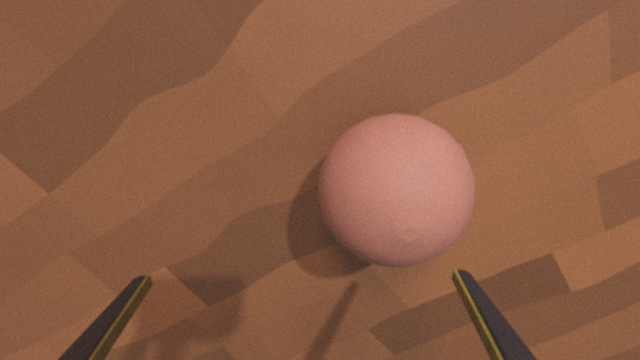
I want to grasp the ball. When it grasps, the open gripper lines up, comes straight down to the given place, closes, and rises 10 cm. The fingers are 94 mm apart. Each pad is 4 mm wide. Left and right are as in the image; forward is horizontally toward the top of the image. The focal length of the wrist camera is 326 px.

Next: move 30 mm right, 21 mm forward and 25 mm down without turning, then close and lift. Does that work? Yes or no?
Yes
